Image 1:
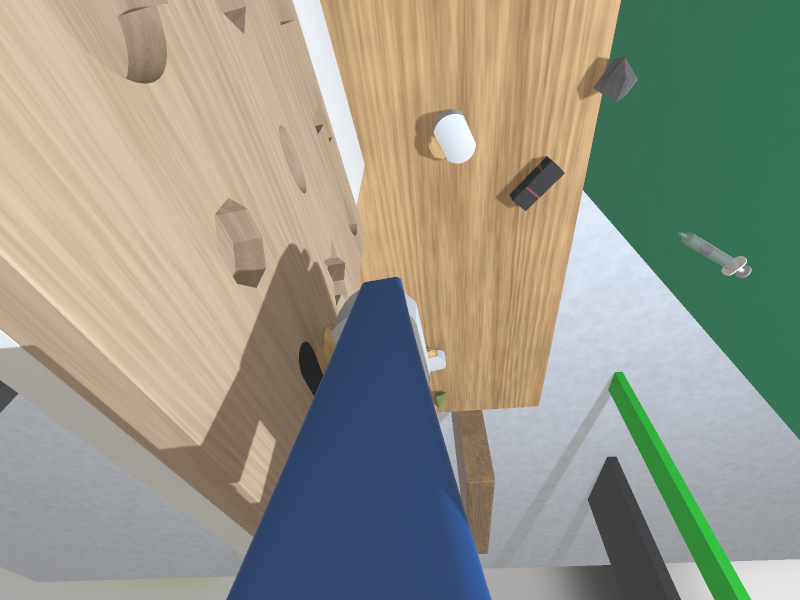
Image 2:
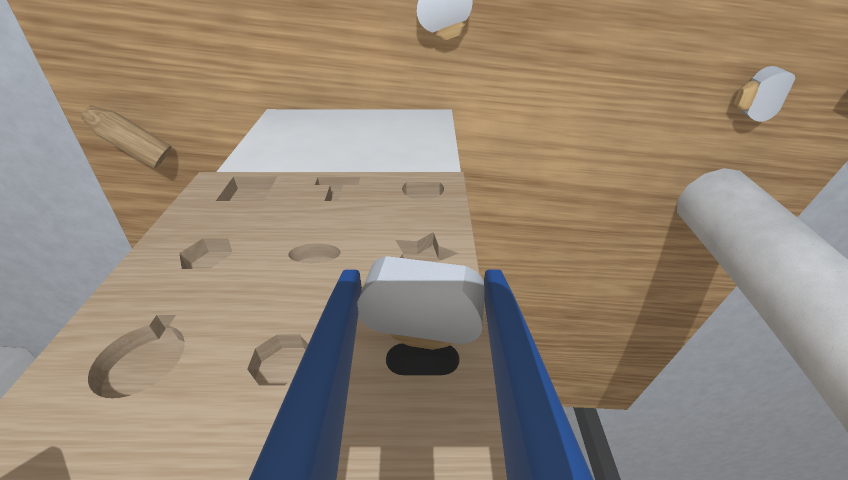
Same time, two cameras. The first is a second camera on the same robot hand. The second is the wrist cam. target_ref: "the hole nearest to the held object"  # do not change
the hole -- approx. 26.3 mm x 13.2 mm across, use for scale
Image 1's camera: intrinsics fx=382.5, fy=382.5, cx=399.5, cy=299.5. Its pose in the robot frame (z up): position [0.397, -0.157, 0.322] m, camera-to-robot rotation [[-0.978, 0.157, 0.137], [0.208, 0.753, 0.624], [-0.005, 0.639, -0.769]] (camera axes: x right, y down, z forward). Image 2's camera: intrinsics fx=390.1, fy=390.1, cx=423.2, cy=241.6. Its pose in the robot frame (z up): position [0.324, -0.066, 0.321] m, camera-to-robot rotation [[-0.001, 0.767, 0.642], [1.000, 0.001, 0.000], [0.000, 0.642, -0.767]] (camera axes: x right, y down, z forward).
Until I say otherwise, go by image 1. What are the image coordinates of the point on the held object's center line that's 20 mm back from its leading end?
(378, 350)
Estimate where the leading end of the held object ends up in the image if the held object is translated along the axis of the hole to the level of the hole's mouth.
(318, 358)
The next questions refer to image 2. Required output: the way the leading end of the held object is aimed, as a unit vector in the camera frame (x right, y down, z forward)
[0.00, 0.76, 0.65]
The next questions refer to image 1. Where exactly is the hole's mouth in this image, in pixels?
(315, 375)
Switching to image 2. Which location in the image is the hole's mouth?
(422, 358)
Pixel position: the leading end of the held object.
(422, 340)
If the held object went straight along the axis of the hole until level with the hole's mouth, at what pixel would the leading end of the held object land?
(422, 342)
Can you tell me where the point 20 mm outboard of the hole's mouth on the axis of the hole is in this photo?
(422, 322)
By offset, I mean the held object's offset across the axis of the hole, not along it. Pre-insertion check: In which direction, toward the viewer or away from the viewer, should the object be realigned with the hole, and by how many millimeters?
Toward the viewer, 7.0 mm
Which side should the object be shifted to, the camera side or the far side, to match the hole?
The camera side, 7.0 mm.
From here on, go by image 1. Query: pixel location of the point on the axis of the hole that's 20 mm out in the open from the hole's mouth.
(374, 366)
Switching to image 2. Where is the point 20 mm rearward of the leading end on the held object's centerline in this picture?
(422, 304)
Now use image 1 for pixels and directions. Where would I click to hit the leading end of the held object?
(321, 358)
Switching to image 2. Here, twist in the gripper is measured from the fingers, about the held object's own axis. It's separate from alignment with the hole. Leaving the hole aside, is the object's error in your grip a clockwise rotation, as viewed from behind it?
Yes
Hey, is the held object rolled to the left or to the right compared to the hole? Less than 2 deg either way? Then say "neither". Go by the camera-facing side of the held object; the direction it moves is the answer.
Left
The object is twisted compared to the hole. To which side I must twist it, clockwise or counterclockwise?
Counterclockwise
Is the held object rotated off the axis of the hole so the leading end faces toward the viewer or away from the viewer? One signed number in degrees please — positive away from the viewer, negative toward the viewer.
1
